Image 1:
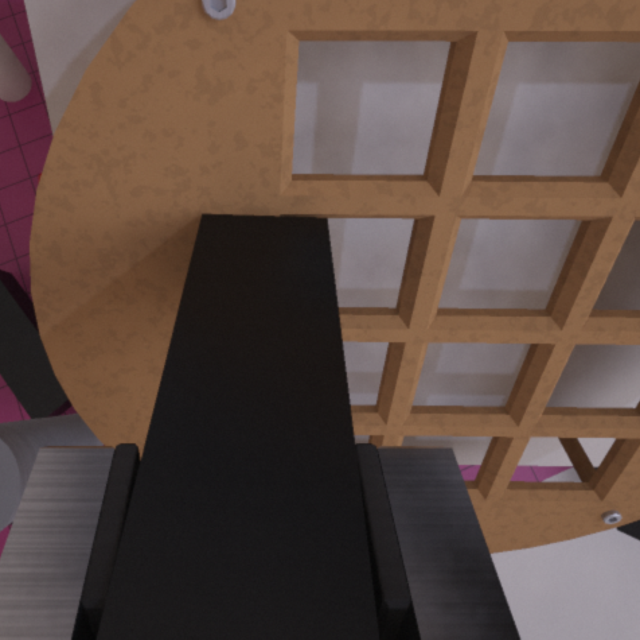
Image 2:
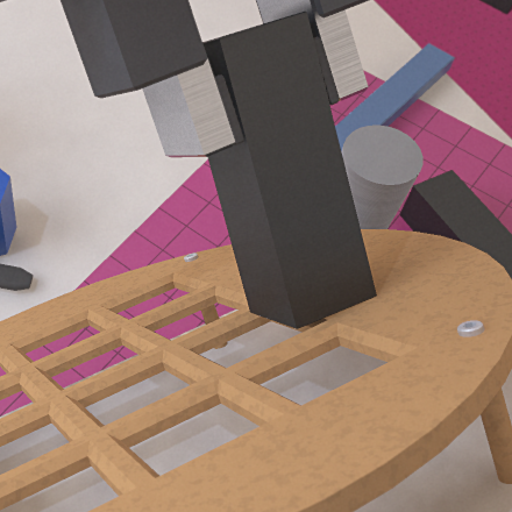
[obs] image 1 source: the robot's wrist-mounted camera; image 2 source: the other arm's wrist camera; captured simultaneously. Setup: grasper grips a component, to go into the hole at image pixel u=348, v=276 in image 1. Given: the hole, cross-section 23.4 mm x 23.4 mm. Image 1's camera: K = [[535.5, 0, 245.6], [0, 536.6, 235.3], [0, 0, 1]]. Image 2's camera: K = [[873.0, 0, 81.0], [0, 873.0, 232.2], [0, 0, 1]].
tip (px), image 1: (263,265)
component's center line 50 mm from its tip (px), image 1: (247,541)
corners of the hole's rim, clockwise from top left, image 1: (290,223), (421,224), (400,322), (284,320)
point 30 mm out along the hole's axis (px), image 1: (379,405)
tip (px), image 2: (311,305)
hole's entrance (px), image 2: (248,332)
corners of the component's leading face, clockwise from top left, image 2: (250,313), (324,283), (377,296), (296,329)
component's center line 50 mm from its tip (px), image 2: (258,104)
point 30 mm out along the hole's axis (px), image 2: (210,215)
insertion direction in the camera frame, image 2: [0.33, 0.93, 0.18]
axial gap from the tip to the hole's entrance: 0.7 mm
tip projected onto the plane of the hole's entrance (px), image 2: (312,307)
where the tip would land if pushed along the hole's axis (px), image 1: (263,262)
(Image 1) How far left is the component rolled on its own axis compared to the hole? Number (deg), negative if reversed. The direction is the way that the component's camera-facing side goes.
0
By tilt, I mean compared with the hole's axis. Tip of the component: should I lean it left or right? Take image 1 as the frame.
Left.
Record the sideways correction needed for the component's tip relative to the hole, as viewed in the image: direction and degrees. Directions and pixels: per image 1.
Left, 3°
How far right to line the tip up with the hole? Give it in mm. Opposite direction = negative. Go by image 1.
+15.6
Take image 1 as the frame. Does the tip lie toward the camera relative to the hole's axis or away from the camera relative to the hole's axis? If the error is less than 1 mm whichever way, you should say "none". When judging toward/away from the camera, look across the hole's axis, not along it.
toward
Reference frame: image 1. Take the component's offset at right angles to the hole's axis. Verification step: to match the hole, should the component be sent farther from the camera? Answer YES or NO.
YES
